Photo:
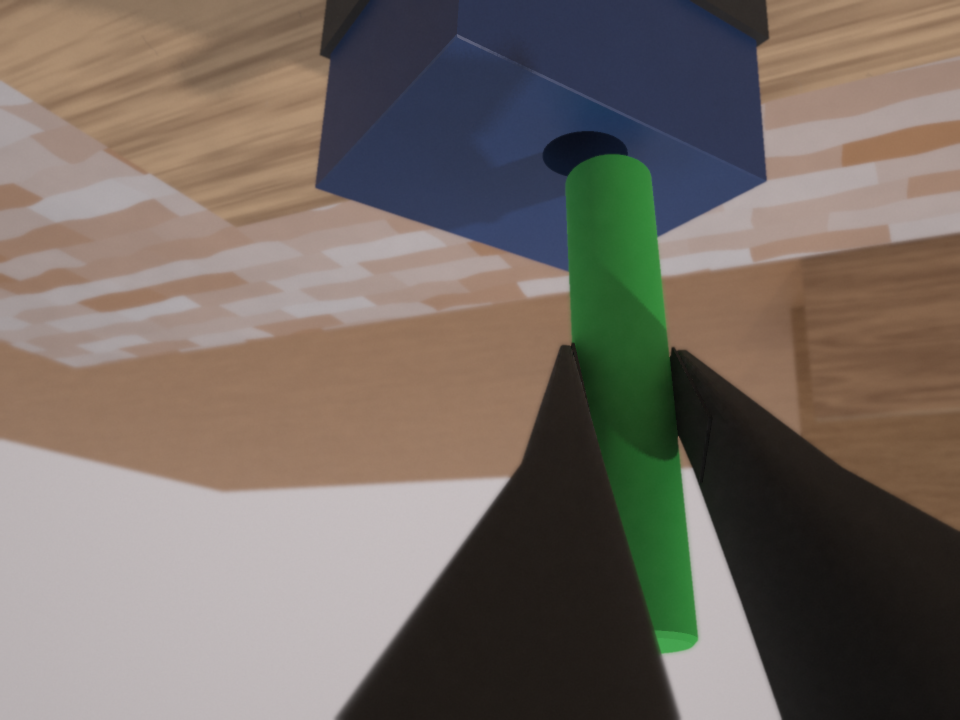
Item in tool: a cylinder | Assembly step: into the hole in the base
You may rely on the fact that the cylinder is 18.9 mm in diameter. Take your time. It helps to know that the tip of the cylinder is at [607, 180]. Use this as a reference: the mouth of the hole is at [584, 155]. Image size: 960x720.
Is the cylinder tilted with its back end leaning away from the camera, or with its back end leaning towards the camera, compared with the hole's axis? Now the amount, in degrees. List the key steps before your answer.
If it were straight, the cylinder would be seen about 59° from end-on
It's seen about 50° from end-on
Its back end leans 59 - 50 = 9° towards the camera, so its tip points away from the camera
=> Towards, 9°
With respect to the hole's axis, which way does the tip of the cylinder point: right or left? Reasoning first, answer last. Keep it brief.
Tip at [607, 180]
50 mm back along its center line: [622, 381]
If it were straight, that would be at [609, 396]
The difference has a component of 11.6 px right
At about 5.11 px/mm, that's 11.6 / 5.11 = 2.3 mm
Its back end leans asin(2.3 / 50) = 3° that way, so its tip points left
=> Left
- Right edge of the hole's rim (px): [627, 154]
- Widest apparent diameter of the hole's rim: 85 px
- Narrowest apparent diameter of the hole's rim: 47 px
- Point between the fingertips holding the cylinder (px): [619, 373]
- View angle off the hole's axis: 57°
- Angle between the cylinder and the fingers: 40°
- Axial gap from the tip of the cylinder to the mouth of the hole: 6.4 mm
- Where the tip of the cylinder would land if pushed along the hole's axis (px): [607, 155]
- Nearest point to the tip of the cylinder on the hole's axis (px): [584, 180]
